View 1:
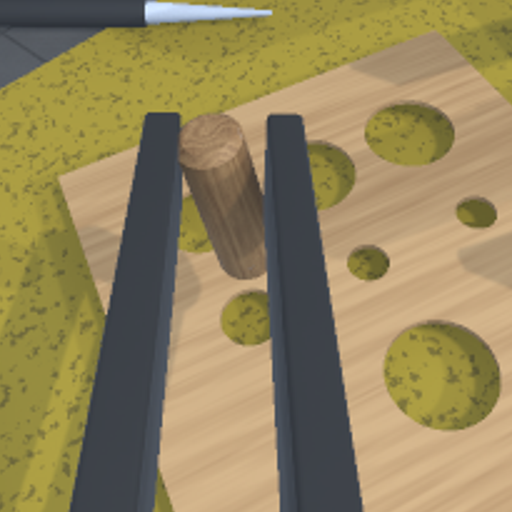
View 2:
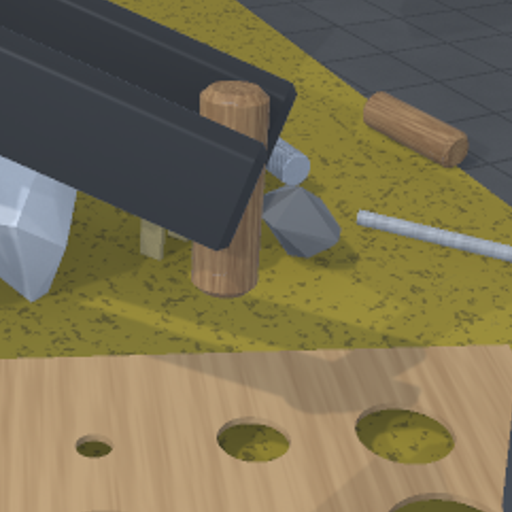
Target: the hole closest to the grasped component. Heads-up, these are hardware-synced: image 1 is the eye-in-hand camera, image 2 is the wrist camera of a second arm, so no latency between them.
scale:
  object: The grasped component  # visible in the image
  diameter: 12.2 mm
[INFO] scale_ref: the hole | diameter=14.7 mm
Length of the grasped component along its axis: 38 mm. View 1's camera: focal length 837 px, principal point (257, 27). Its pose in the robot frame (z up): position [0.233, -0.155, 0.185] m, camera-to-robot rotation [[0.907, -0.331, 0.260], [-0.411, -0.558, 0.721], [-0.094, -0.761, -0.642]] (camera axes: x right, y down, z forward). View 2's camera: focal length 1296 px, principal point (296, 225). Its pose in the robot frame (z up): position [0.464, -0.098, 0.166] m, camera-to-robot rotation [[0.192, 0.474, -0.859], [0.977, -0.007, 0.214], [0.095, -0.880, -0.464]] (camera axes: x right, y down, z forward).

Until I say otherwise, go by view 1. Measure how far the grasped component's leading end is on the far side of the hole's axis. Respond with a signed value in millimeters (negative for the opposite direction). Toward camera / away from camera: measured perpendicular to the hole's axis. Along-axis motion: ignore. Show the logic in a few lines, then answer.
View 1: lower end at (250, 256), hole at (251, 316)
View 2: lower end at (224, 288), hole at (253, 439)
Let g be the gap along the axis, d the offset away from view 1's camera, and s the offset to the right in view 1
s ≈ 2.0 mm
In view 1 it looks 11.2 mm out along the axis: 0.52 g + 0.85 d - 0.01 s = 11.2
In view 2 it looks 26.9 mm out along the axis: 0.8 g - 0.02 d - 0.6 s = 26.9
Solving: g = 34.9 mm, d = -8.2 mm
So: -8.2

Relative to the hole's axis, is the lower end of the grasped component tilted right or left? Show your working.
Lower end at (250, 256)
30 mm back along its center line: (217, 164)
If it were straight, that would be at (233, 157)
The difference has a component of 17.1 px left
At about 5.68 px/mm, that's 17.1 / 5.68 = 3.0 mm
Its tail end leans asin(3.0 / 30) = 6° that way, so its lower end points right
So: Right

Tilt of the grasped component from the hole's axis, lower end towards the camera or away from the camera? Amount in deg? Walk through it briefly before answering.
Lower end at (250, 256)
30 mm back along its center line: (217, 164)
If it were straight, that would be at (233, 157)
The difference has a component of 3.6 px towards the camera
At about 4.3 px/mm, that's 3.6 / 4.3 = 0.8 mm
Its tail end leans asin(0.8 / 30) = 2° that way, so its lower end points away from the camera
So: 2° away

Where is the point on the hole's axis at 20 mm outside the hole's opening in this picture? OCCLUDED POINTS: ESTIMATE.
(242, 267)

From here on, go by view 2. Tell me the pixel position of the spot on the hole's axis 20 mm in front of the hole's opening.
(262, 355)

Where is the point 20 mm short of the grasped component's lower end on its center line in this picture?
(229, 186)

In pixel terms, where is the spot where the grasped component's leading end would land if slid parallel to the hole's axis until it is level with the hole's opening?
(211, 440)

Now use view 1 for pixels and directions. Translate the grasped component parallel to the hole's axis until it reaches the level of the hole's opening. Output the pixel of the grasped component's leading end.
(265, 346)
